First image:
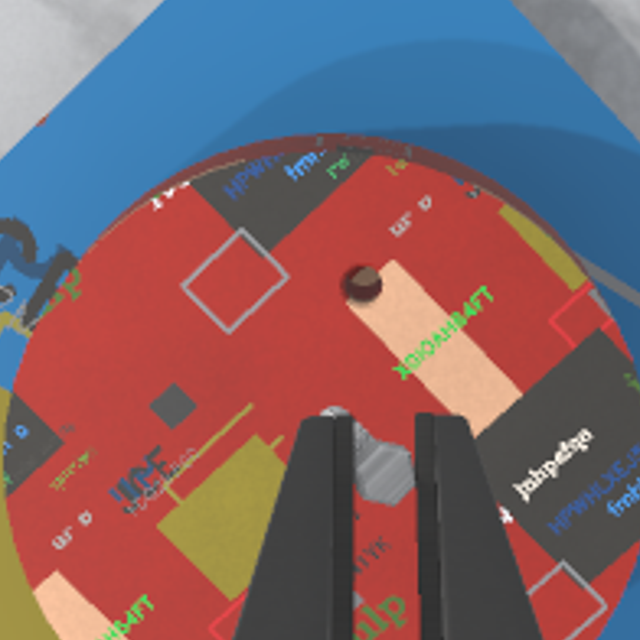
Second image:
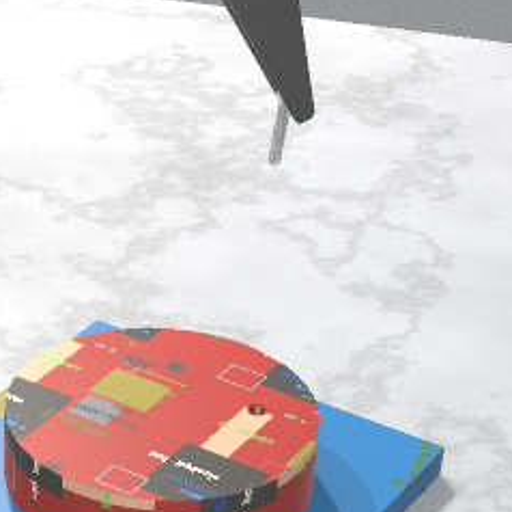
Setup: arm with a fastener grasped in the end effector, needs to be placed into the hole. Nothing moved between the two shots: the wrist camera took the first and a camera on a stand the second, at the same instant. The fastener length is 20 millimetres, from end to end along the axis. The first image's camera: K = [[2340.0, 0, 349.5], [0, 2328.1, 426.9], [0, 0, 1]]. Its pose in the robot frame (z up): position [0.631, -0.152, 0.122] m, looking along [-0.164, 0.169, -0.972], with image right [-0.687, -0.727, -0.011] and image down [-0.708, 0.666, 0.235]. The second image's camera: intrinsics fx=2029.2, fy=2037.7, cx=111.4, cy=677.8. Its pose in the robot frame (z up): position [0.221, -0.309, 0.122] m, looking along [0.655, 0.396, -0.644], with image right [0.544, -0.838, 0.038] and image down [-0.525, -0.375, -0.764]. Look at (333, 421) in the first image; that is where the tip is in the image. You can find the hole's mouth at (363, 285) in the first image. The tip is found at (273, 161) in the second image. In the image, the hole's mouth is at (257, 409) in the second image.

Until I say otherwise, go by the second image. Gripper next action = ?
Tilt the fastener's tail end 5 deg left and 13 deg away from the camera, pivoting on its tip. Move the fastener 2 mm right and 2 mm toward the camera. Then slide it straight in.
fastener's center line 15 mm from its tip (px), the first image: (372, 461)
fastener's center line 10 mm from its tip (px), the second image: (280, 124)
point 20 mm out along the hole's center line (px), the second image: (264, 337)
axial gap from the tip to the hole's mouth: 64 mm
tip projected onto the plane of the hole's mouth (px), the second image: (250, 404)
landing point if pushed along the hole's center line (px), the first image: (343, 294)
